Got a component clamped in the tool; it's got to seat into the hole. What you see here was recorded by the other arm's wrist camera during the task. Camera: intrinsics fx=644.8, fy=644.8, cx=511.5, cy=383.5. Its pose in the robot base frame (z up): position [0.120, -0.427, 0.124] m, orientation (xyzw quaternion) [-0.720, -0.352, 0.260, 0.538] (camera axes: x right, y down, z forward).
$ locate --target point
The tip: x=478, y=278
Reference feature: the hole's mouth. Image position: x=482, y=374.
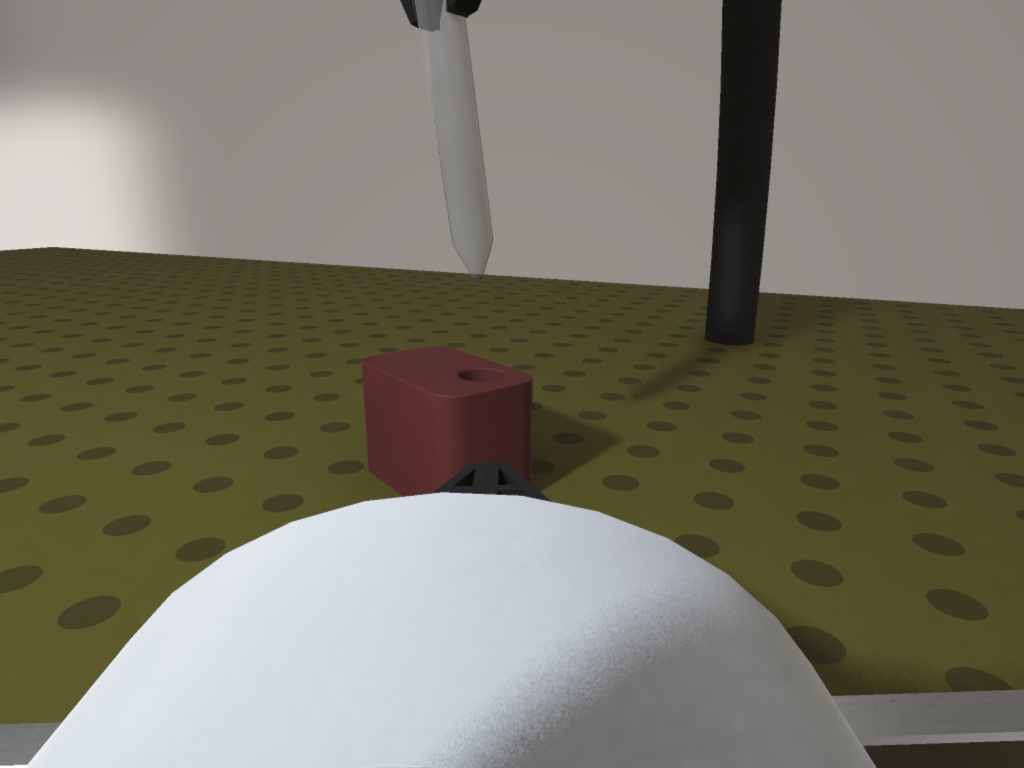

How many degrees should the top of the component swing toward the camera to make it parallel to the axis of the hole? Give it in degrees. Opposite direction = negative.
-6.6
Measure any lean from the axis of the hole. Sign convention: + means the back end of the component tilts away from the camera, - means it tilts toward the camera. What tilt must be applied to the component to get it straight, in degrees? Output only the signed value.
+6.6
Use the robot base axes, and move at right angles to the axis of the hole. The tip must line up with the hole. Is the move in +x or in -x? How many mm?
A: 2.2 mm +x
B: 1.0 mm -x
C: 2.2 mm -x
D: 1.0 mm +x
A
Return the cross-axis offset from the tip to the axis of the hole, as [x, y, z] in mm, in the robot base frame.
[2.2, 0.0, 0.0]
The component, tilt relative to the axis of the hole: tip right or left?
right
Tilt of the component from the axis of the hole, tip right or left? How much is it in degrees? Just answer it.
7.2° right
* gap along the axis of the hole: 39.0 mm
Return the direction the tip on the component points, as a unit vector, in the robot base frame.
[-0.02, 0.17, -0.99]
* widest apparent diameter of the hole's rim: 47 px
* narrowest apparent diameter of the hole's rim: 13 px
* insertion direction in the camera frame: [0.00, 0.96, 0.29]
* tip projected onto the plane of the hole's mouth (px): x=478, y=373
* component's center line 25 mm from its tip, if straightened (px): x=477, y=212
